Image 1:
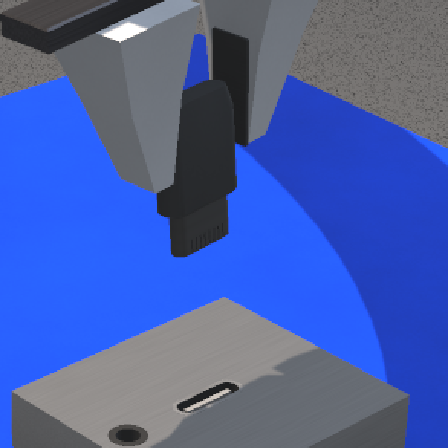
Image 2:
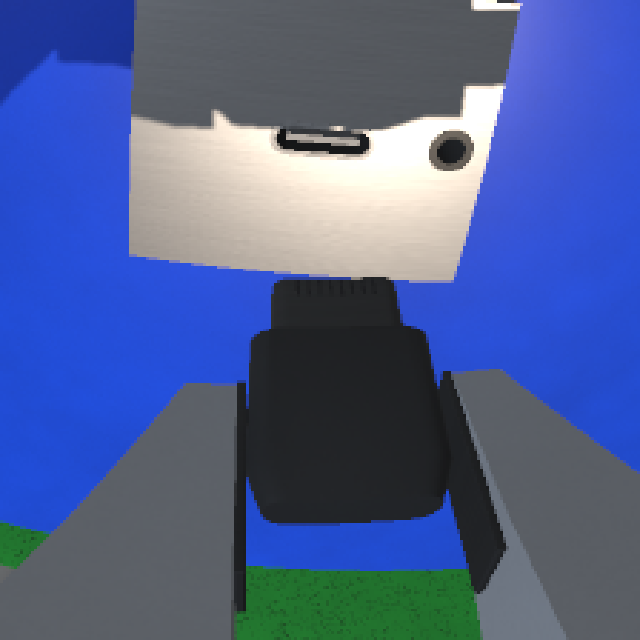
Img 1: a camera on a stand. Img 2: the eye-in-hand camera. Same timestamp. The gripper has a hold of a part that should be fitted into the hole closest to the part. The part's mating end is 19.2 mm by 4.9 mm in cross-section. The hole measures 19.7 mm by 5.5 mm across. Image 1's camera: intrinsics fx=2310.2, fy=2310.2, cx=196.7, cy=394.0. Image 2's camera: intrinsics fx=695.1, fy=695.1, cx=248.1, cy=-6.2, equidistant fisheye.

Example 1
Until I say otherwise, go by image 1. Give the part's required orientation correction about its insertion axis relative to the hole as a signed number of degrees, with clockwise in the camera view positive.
5.3°

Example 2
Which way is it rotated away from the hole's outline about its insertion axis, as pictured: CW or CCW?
CCW

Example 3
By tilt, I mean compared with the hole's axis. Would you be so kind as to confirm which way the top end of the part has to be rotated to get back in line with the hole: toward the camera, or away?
Toward

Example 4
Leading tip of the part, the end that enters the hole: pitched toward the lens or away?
Toward the lens

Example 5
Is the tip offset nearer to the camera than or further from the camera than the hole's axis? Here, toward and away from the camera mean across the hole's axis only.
Further

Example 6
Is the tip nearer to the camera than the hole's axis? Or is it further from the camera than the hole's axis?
Further
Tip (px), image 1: (200, 243)
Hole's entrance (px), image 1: (207, 397)
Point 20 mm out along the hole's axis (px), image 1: (210, 329)
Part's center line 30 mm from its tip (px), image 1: (194, 130)
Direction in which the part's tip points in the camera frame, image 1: [0.05, 0.88, 0.48]
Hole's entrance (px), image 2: (323, 141)
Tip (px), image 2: (334, 288)
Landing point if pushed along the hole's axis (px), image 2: (321, 161)
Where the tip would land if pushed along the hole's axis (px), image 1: (194, 390)

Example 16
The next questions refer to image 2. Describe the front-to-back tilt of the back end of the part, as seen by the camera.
Leaning away from the camera

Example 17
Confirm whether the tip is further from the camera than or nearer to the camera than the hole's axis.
Further

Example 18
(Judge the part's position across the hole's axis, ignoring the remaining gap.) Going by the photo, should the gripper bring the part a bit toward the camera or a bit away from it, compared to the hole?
A bit toward the camera, 4.6 mm.

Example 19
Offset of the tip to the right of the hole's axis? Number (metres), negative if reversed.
-0.0008
